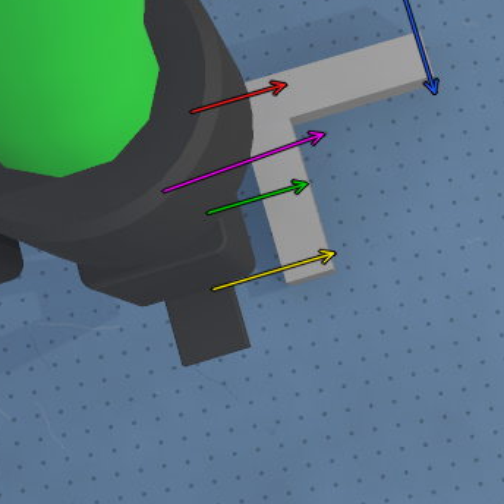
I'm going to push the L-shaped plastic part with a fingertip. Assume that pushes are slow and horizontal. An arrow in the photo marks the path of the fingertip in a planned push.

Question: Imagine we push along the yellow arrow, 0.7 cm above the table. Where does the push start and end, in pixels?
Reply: From (213, 289) to (333, 253)

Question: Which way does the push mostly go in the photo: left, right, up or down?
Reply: right

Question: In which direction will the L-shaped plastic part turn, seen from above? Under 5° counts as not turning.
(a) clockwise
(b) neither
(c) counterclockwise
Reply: c
